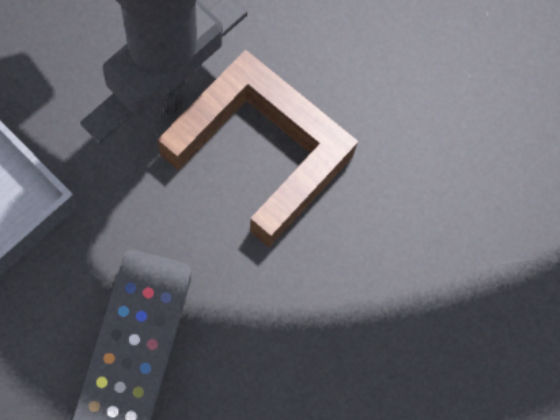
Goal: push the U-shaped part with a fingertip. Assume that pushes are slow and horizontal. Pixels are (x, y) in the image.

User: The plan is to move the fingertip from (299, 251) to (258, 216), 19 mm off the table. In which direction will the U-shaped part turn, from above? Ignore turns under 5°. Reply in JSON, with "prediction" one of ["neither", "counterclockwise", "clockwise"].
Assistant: {"prediction": "clockwise"}
